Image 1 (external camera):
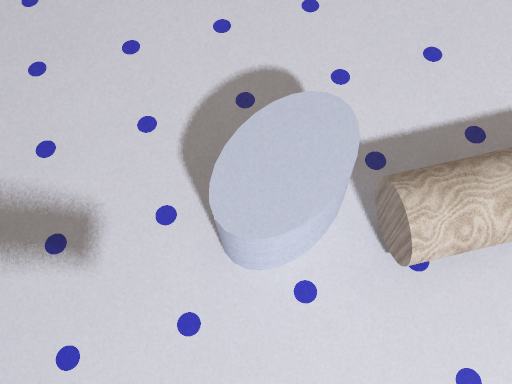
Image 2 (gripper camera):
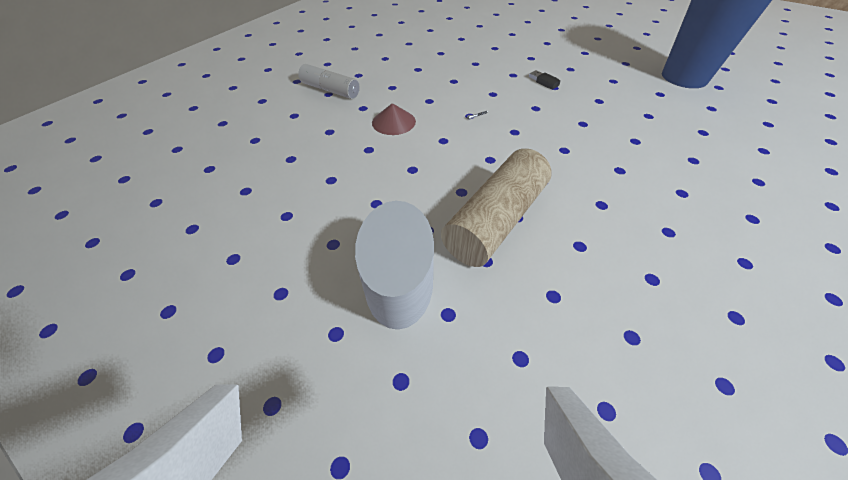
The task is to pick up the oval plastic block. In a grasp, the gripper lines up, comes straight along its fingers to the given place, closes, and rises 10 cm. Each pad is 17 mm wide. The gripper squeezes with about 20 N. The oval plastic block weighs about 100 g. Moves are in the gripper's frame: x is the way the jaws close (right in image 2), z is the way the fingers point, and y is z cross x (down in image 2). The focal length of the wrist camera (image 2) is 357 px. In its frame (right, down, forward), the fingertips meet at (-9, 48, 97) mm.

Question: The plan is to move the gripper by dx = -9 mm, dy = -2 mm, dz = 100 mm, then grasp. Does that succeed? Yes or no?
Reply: No

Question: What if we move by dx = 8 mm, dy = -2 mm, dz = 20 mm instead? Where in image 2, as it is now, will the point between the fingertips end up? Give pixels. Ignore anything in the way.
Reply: (421, 370)
